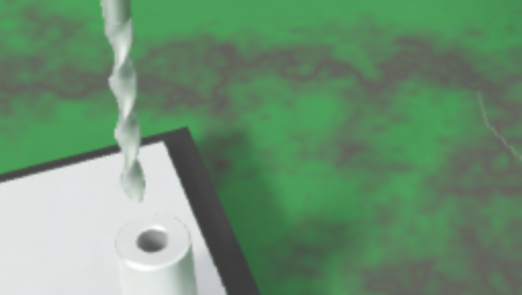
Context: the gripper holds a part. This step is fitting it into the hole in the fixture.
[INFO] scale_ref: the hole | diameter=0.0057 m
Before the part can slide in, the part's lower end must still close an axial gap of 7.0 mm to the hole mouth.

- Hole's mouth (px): [152, 239]
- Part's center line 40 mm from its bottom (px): [116, 8]
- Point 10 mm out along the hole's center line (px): [146, 198]
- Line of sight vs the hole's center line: 44 deg
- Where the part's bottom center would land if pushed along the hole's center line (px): [137, 223]

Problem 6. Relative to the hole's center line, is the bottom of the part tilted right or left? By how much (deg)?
Left, 3 deg

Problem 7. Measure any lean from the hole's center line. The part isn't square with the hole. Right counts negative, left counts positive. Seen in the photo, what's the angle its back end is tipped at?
-3°

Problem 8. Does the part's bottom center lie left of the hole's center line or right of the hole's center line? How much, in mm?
Left, 2.1 mm

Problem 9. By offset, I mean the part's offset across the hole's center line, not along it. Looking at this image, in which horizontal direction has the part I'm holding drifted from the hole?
To the left.
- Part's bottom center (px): [133, 195]

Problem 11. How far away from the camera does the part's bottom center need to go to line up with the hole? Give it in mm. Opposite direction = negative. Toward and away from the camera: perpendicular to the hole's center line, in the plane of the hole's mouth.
-4.3

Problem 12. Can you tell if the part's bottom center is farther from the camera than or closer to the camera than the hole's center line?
Farther
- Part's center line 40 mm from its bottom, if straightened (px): [103, 9]
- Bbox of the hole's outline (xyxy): [136, 227, 168, 251]
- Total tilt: 3 deg
